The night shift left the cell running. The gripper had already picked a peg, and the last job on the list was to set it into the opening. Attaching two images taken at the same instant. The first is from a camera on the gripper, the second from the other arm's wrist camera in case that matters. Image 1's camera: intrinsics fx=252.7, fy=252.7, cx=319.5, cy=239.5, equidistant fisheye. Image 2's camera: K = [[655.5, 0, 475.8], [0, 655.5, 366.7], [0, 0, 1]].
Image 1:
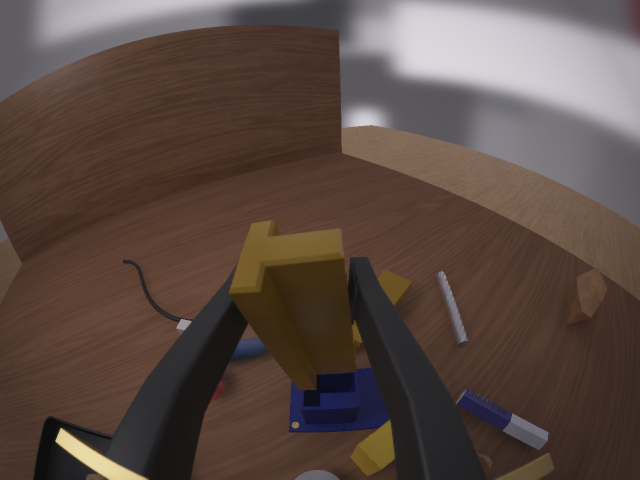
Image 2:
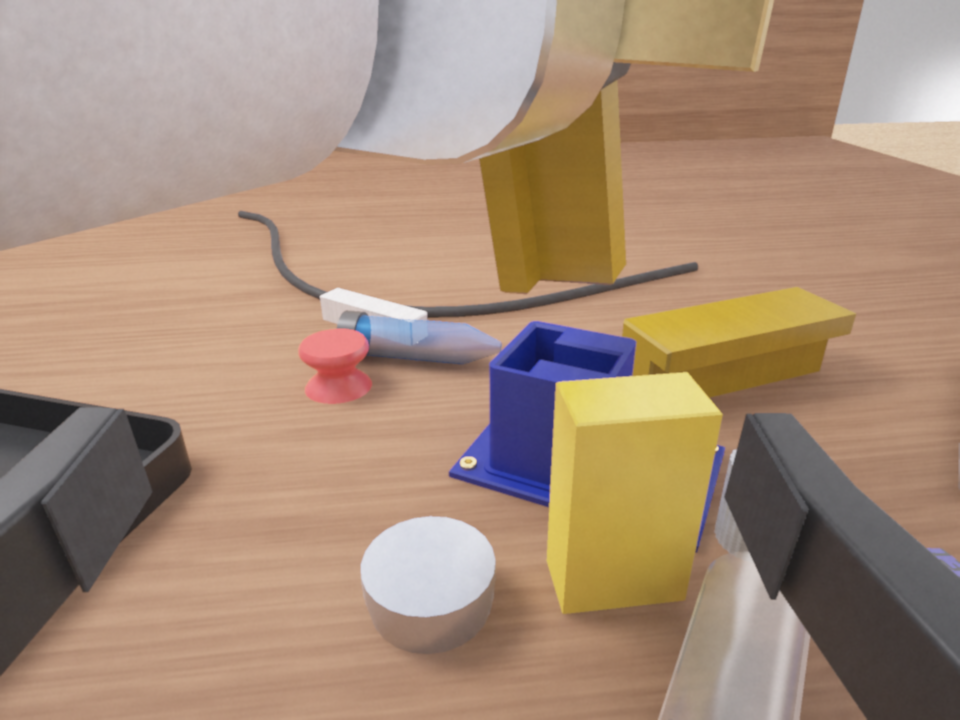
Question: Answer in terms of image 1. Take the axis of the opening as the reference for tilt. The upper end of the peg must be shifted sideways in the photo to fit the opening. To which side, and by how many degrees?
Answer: Right, 7°

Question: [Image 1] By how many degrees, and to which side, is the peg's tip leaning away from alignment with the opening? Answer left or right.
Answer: 7 degrees, right

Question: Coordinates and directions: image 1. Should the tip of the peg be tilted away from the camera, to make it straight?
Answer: No

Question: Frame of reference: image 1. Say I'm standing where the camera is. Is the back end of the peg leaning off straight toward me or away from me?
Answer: Toward

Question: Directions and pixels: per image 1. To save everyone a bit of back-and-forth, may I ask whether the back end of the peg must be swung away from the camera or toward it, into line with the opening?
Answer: Away
